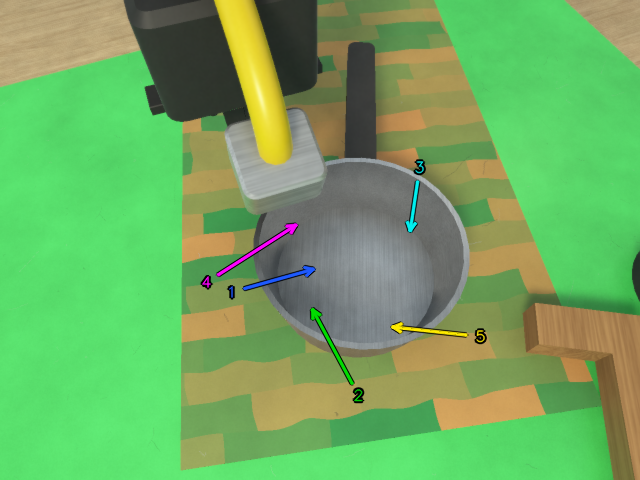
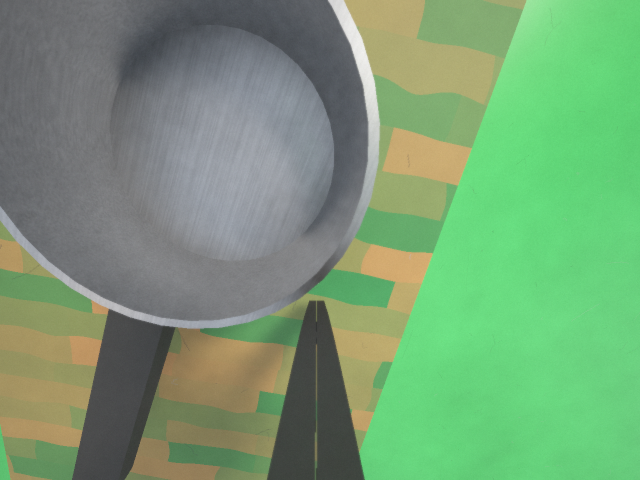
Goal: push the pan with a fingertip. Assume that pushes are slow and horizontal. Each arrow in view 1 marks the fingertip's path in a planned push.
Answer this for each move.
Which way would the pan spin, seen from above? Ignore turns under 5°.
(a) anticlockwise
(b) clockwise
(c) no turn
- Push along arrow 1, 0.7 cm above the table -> c
